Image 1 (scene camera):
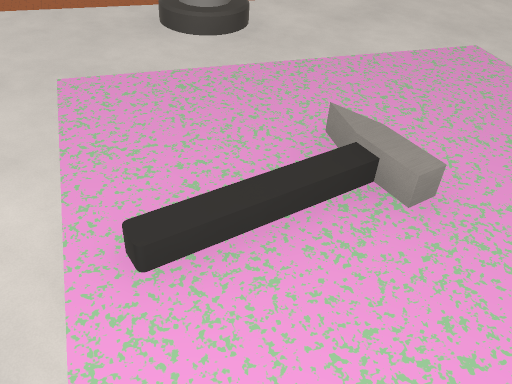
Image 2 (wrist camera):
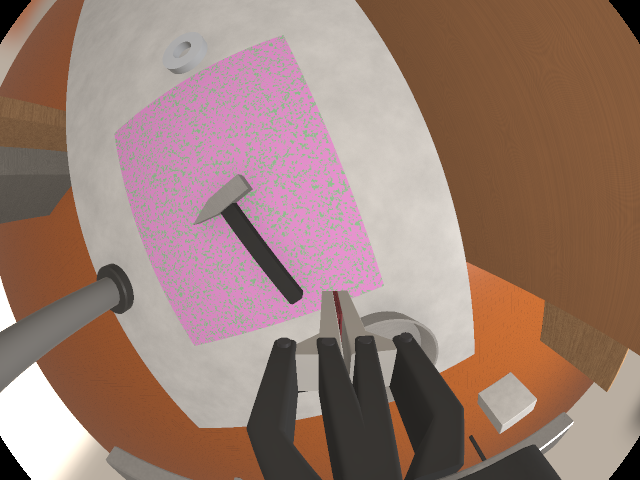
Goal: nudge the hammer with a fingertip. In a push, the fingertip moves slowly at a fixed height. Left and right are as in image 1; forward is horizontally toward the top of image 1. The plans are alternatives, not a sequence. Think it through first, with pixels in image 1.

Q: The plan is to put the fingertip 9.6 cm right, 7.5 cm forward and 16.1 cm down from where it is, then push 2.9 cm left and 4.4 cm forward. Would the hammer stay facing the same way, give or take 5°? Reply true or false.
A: Center of mass: (372, 159)
Path: (454, 209) to (383, 159)
Looking along the push, its line passes 0.7 cm right of the center of mass.
Pushing on the right turns it counterclockwise.
Answer: false

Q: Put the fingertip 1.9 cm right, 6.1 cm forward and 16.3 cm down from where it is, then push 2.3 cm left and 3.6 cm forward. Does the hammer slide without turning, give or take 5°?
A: Center of mass: (372, 159)
Path: (310, 223) to (263, 179)
Looking along the push, its line passes 6.5 cm left of the center of mass.
Pushing on the left turns it clockwise.
Answer: No

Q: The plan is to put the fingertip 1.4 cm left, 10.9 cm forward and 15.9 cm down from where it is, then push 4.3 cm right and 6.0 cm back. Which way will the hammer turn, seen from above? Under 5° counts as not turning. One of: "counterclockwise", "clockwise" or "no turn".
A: Center of mass: (372, 159)
Path: (247, 159) to (333, 233)
Looking along the push, its line passes 6.5 cm right of the center of mass.
Pushing on the right turns it counterclockwise.
Answer: counterclockwise

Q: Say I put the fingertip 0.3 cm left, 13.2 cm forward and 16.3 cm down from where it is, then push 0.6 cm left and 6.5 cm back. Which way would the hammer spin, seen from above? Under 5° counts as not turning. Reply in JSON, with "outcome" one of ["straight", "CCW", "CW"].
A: Center of mass: (372, 159)
Path: (265, 145) to (255, 213)
Looking along the push, its line passes 6.4 cm right of the center of mass.
Pushing on the right turns it counterclockwise.
Answer: {"outcome": "CCW"}
